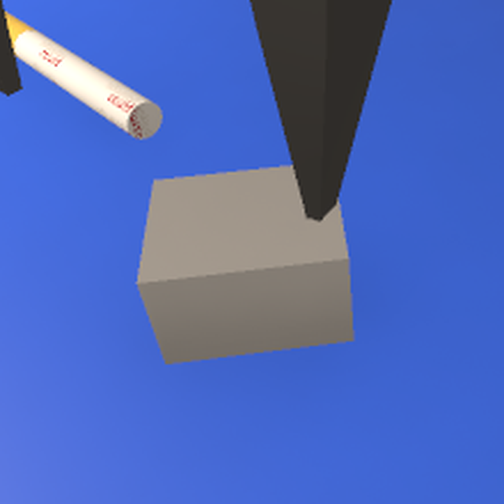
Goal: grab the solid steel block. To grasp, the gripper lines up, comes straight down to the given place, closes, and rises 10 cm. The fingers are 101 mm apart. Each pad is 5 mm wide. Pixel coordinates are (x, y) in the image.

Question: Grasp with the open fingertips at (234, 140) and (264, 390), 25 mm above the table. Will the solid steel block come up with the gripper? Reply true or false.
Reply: true
